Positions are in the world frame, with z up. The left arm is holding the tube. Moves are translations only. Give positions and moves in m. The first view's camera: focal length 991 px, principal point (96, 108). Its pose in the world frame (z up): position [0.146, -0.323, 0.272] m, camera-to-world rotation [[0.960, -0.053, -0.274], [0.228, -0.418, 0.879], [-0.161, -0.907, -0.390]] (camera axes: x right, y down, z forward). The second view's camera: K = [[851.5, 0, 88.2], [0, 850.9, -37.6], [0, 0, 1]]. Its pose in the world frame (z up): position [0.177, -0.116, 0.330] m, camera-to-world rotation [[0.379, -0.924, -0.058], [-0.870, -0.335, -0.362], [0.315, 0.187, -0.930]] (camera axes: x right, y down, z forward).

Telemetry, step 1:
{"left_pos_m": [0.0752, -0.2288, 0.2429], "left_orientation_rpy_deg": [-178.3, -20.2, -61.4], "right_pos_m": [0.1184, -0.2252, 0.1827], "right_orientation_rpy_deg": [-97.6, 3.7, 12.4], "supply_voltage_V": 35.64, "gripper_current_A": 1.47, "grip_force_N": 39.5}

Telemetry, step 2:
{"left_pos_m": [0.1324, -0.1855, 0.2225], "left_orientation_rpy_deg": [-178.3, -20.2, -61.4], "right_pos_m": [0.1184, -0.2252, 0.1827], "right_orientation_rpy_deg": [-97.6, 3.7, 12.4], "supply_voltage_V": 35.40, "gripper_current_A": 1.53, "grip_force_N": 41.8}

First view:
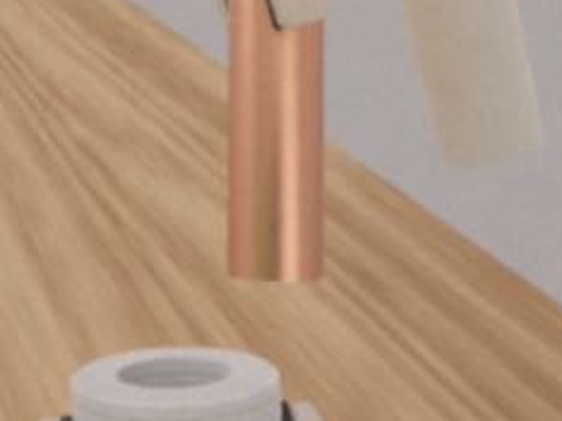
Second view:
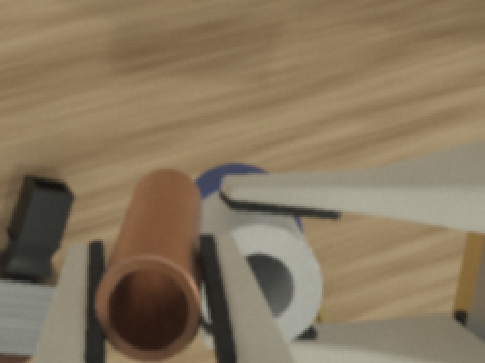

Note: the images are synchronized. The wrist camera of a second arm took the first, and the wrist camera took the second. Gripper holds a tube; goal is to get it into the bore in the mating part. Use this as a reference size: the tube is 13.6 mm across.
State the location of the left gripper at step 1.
[0.0752, -0.2288, 0.2429]

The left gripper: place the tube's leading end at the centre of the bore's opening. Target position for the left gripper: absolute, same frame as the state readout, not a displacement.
[0.1222, -0.2105, 0.2258]

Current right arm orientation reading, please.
[-97.6, 3.7, 12.4]
